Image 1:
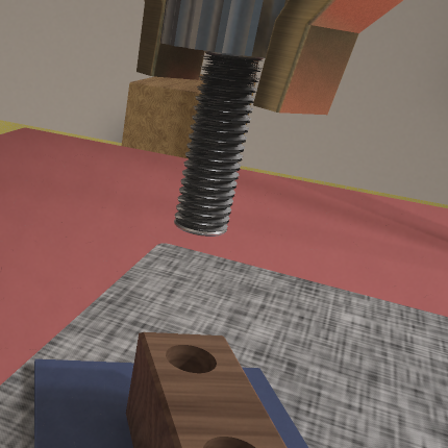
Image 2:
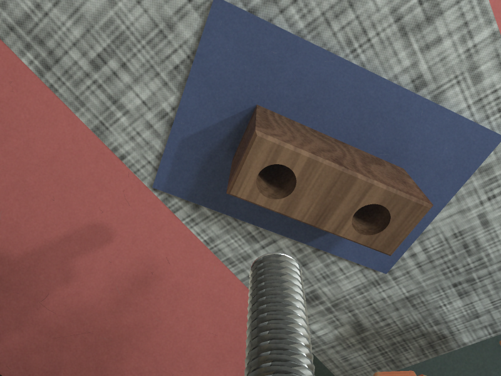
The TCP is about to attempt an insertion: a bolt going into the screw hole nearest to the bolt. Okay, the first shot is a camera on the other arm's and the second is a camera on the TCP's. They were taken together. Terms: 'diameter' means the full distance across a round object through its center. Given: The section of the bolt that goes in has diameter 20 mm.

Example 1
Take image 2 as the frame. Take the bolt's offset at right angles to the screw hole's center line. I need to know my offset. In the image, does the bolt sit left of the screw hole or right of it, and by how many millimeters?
Left of it, 2.6 mm

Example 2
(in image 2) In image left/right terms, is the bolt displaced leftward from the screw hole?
Yes

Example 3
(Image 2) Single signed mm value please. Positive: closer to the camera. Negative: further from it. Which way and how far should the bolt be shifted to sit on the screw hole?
7.1

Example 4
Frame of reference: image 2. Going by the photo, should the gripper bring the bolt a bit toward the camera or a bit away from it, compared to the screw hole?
A bit toward the camera, 7.1 mm.
